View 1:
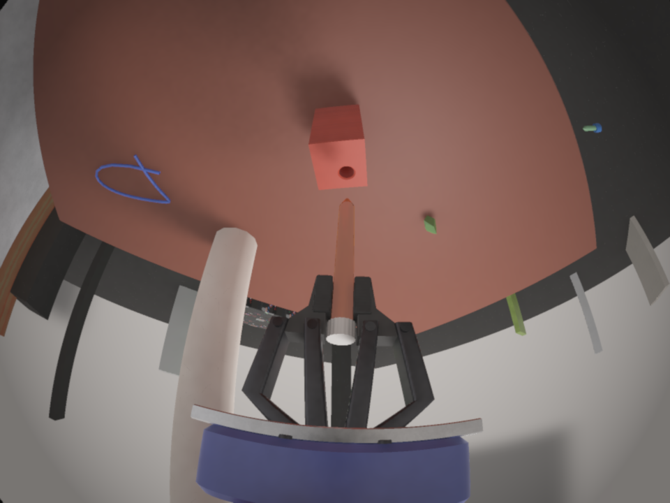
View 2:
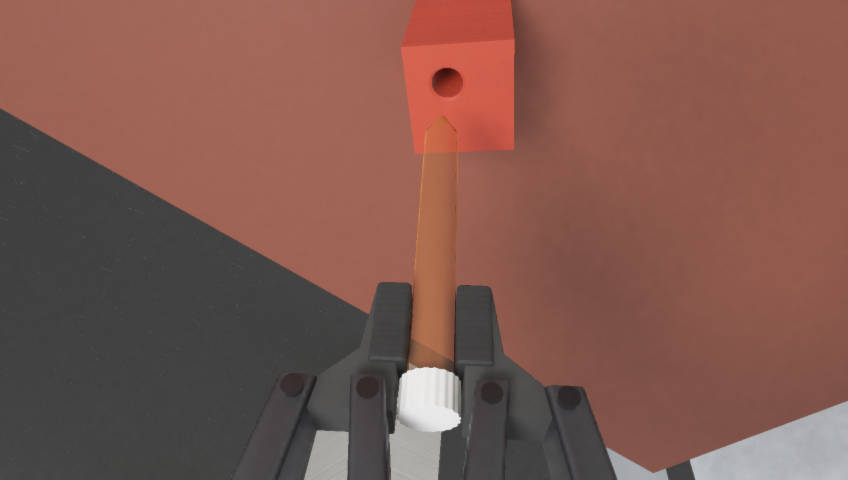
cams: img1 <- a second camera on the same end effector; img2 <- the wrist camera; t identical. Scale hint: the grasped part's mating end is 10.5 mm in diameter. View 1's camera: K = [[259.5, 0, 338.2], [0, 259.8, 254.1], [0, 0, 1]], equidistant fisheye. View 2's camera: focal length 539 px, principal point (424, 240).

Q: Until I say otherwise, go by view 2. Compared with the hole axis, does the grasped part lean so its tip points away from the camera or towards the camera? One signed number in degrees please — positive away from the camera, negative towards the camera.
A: -7
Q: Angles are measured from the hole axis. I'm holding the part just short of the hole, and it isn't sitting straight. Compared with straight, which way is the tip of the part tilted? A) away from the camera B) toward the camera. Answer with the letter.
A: B
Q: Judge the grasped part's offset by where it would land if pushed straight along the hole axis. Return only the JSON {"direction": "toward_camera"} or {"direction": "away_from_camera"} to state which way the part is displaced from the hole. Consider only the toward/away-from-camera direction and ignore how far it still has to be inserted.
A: {"direction": "toward_camera"}
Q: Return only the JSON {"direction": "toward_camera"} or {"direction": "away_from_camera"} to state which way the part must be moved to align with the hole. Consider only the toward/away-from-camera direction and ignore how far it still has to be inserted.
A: {"direction": "away_from_camera"}
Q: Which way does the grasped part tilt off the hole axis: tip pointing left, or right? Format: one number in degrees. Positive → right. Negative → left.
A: -3
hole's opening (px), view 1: (346, 172)
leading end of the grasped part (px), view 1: (347, 199)
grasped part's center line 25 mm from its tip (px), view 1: (346, 222)
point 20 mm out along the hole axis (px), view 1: (347, 189)
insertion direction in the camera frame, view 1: [0.00, -0.82, 0.57]
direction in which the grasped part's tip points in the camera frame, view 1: [0.05, -0.74, 0.67]
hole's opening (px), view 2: (447, 84)
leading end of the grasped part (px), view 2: (442, 118)
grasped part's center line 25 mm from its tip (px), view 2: (439, 168)
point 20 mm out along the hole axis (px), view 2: (443, 109)
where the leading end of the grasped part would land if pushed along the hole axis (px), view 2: (447, 80)
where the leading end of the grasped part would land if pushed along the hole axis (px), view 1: (346, 174)
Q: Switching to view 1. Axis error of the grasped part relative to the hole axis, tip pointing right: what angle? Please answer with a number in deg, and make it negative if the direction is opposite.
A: 2
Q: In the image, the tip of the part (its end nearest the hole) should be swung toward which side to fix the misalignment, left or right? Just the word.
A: left
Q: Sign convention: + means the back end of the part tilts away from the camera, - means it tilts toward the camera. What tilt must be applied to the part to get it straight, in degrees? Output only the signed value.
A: +7
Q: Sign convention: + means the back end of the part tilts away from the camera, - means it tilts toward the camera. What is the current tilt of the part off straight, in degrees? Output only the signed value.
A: -7
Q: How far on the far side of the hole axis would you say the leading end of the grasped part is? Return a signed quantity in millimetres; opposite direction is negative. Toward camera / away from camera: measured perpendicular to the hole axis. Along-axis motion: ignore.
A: 1.5
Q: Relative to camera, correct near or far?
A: Near
